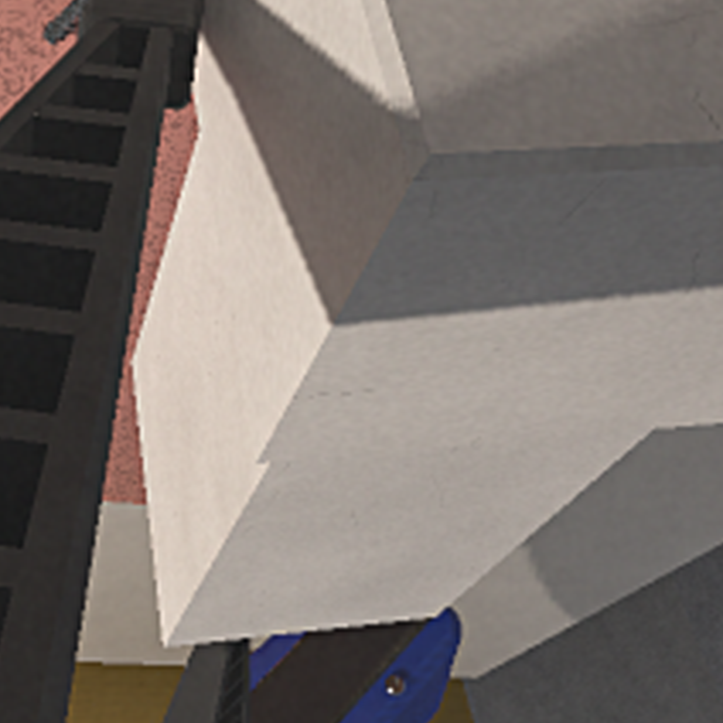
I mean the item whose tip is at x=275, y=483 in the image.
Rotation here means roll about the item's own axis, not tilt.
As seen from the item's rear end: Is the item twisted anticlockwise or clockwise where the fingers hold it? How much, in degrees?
anticlockwise, 14.0°
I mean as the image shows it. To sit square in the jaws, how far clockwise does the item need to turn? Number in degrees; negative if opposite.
14.0
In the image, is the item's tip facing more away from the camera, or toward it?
away
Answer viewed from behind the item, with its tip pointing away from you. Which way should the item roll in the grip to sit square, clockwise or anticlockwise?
clockwise
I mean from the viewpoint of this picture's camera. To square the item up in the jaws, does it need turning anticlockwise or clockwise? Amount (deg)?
clockwise, 14.0°
